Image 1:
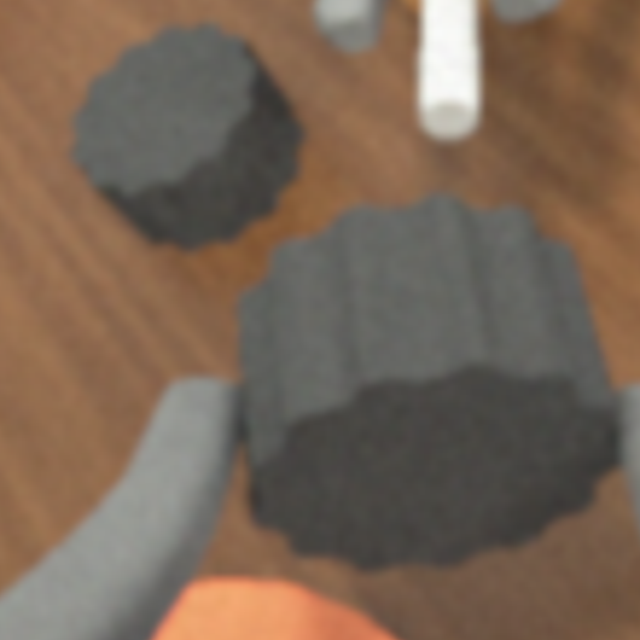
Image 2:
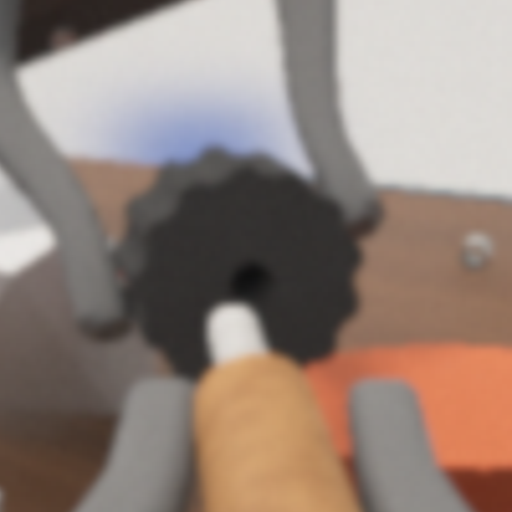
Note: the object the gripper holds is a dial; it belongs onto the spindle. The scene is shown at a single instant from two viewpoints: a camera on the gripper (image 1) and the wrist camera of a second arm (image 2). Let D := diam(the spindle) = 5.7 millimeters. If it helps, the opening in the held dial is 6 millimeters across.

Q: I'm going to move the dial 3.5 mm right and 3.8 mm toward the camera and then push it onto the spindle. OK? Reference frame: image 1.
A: No. Swing the dial's back end 8.8° left, pivoting on its leading end. Then make that move, and guide it straight on.
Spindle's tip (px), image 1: [449, 118]
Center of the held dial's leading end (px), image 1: [411, 312]
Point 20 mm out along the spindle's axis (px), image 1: [449, 267]
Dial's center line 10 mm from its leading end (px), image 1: [426, 400]
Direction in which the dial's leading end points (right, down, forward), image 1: [-0.16, -0.72, 0.67]
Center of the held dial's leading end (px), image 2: [251, 283]
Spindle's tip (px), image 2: [233, 328]
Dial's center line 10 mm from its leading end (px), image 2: [234, 265]
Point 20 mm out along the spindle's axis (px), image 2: [219, 274]
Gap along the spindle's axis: 22.4 mm
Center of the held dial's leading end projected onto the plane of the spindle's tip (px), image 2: [272, 344]
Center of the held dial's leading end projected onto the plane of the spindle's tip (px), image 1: [415, 143]
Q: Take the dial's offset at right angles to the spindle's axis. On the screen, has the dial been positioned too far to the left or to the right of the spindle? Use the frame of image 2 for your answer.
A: It has been positioned too far to the right.
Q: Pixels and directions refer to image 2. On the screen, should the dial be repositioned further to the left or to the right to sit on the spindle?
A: It should be repositioned further to the left.
